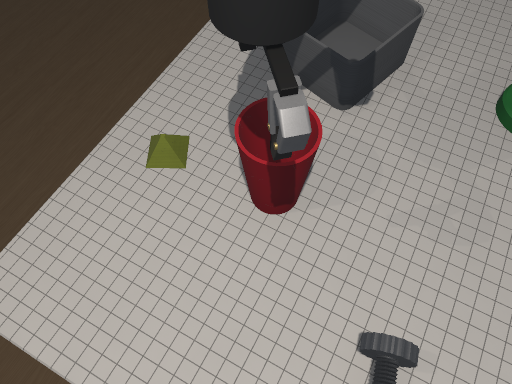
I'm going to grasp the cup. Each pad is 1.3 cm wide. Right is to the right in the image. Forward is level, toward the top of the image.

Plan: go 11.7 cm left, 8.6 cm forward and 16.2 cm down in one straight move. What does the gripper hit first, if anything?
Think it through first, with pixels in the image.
Path of the gripper's tip: (262, 95) to (163, 136)
Height above the table: 17.2 cm to 1.1 cm
Nothing is in the way.
Answer: Nothing
